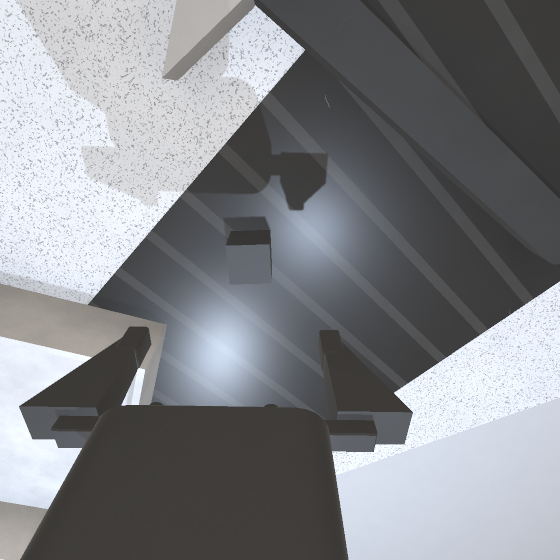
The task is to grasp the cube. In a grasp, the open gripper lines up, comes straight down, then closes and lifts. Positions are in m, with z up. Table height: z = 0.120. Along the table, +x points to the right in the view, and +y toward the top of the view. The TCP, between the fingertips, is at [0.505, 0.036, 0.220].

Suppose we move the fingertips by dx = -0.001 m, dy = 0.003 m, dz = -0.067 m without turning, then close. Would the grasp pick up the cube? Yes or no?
No
